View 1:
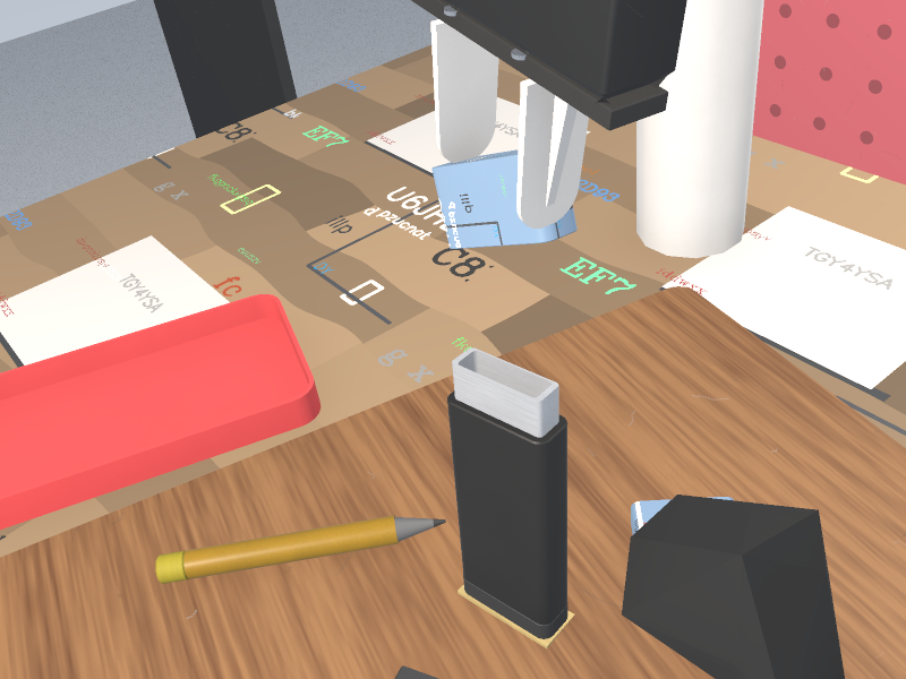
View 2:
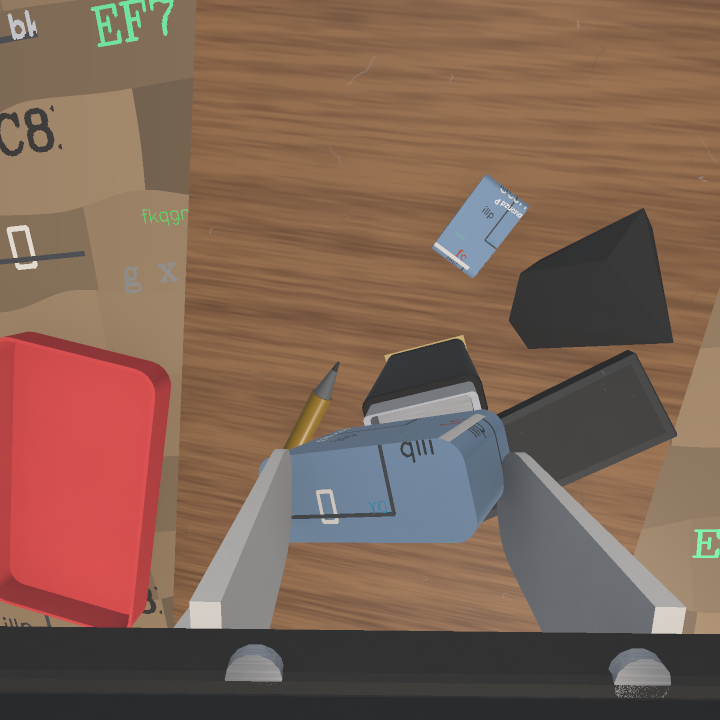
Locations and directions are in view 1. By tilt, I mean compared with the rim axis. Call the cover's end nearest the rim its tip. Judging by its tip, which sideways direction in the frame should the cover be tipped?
Left
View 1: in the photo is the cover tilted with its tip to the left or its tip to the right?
right
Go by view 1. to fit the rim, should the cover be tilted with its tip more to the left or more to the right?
left
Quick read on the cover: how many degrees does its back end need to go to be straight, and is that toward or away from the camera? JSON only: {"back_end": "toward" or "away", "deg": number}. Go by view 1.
{"back_end": "toward", "deg": 19}
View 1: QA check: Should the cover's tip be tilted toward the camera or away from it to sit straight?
The tip should be tilted 19° away from the camera.
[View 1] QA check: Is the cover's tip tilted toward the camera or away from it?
The tip is tilted 19° toward the camera.
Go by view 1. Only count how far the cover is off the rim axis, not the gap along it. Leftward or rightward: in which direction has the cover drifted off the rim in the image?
Rightward
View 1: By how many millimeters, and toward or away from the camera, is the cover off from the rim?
4.8 mm away from the camera.
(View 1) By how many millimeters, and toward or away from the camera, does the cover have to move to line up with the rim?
4.8 mm toward the camera.
